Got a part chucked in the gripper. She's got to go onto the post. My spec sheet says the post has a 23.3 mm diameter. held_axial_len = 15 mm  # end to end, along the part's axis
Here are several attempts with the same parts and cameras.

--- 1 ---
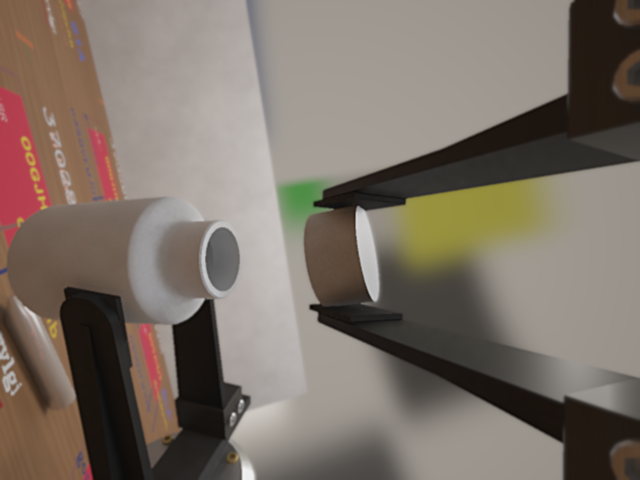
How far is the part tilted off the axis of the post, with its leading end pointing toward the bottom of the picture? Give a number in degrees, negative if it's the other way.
8
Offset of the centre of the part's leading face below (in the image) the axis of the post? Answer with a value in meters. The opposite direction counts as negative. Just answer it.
0.001
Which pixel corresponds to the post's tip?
(223, 259)
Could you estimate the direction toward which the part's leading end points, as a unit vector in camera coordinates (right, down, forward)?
[-0.94, 0.17, 0.28]

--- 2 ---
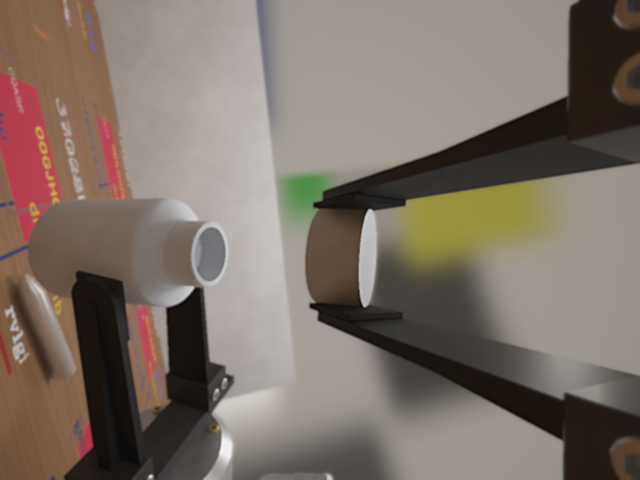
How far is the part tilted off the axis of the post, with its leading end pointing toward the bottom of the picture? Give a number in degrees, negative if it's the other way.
-1
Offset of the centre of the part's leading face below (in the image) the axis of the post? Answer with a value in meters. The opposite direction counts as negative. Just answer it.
-0.001
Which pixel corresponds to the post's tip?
(211, 254)
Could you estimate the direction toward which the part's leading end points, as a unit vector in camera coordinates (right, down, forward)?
[-0.95, -0.05, 0.30]

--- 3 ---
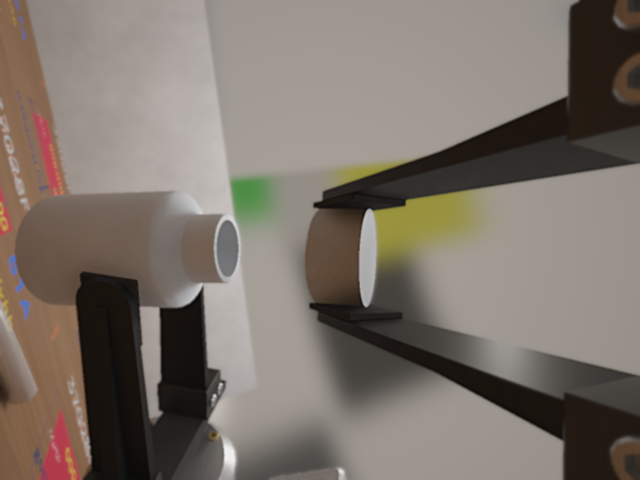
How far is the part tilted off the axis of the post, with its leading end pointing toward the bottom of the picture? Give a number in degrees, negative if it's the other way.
-2
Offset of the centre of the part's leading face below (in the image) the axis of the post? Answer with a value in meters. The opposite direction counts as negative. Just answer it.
0.003
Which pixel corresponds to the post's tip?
(228, 248)
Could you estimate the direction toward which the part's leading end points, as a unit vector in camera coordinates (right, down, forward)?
[-0.96, -0.03, 0.29]

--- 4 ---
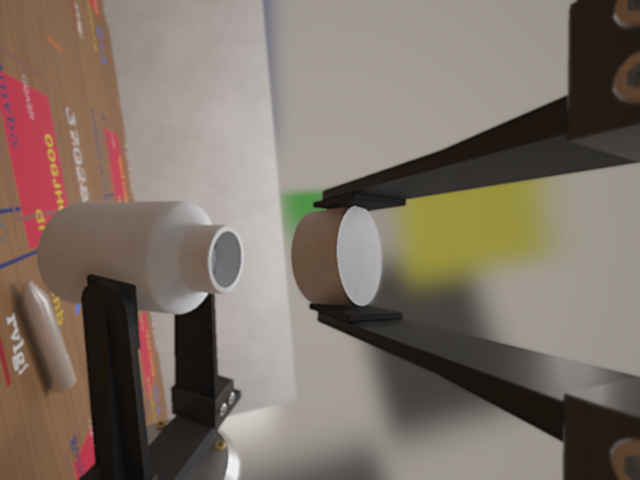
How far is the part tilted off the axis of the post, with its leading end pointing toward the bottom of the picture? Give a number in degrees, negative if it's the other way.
4
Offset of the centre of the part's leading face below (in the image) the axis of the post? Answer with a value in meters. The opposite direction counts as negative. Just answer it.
-0.002
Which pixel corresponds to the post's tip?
(227, 259)
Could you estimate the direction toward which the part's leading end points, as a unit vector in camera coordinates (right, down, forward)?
[-0.84, 0.07, 0.53]

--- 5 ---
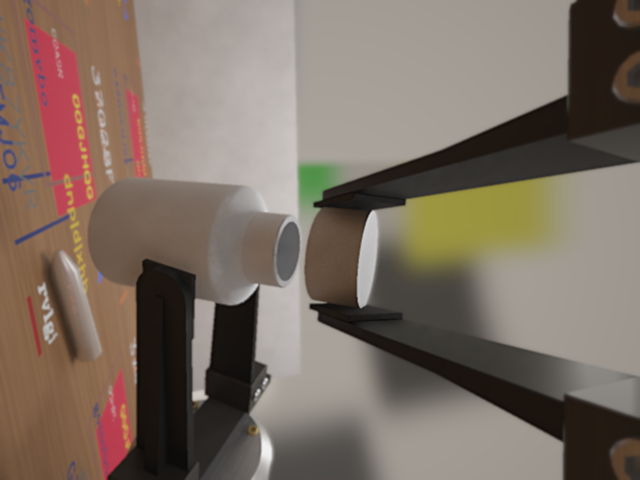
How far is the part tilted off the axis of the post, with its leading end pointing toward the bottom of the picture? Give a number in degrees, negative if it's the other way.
0
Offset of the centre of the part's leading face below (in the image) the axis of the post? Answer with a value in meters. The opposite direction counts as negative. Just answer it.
-0.001
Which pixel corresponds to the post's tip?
(289, 251)
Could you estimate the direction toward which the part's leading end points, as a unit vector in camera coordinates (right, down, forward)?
[-0.95, -0.11, 0.30]

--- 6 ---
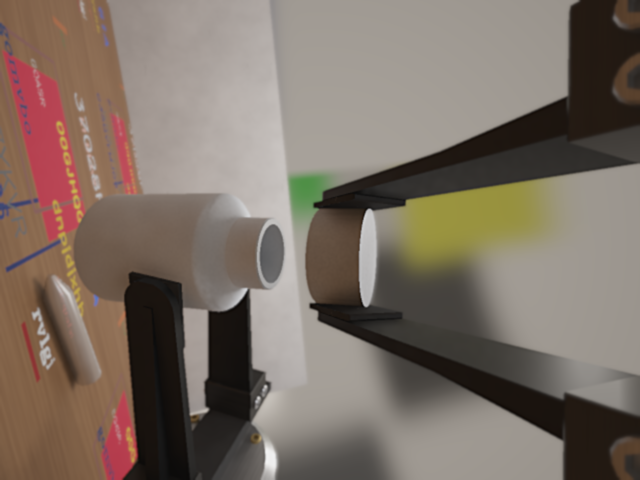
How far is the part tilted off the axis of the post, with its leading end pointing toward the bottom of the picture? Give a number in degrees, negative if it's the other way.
0
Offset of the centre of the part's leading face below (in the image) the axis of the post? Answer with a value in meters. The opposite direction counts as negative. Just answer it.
0.000
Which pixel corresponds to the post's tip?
(272, 253)
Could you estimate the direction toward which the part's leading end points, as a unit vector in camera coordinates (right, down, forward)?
[-0.96, -0.03, 0.29]
